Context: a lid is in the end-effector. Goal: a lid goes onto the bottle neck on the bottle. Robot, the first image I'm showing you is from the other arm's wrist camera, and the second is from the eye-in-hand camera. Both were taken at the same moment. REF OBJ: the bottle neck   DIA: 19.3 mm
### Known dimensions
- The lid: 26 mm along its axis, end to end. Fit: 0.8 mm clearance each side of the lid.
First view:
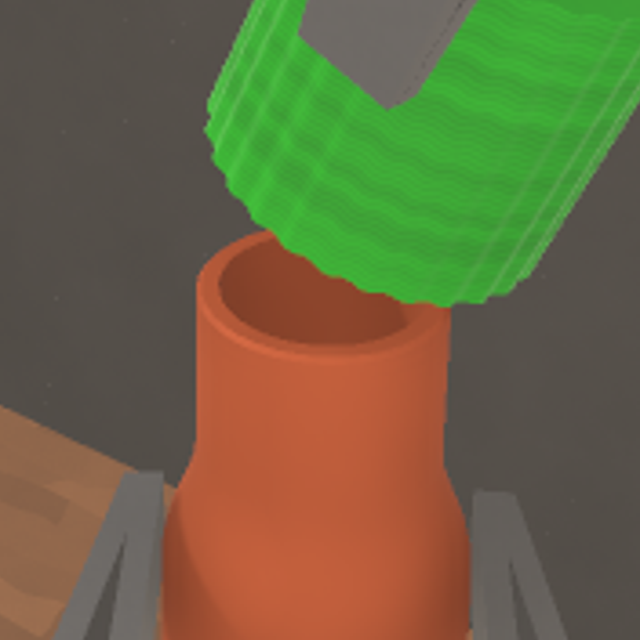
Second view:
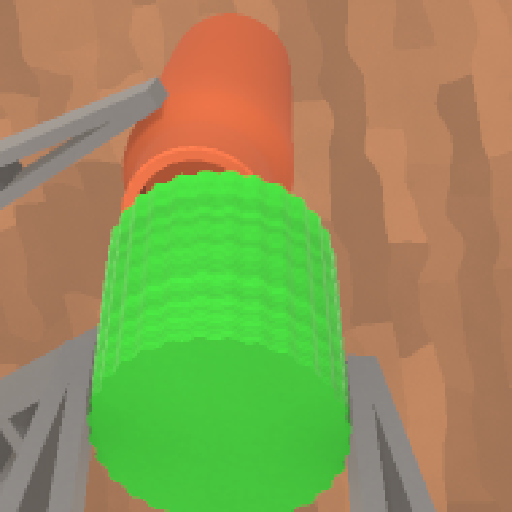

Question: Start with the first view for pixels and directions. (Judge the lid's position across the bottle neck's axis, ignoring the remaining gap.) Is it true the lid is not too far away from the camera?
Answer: No
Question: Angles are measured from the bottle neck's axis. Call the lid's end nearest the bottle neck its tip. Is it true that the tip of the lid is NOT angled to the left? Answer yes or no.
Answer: no
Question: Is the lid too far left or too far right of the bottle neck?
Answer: right
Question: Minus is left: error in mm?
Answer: 3.6 mm
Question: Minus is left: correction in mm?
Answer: -3.6 mm
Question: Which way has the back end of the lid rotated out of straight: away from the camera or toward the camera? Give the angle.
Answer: Toward the camera, 12°
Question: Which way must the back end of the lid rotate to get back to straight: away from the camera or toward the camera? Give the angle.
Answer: Away from the camera, 12°
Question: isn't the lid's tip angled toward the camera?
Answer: no
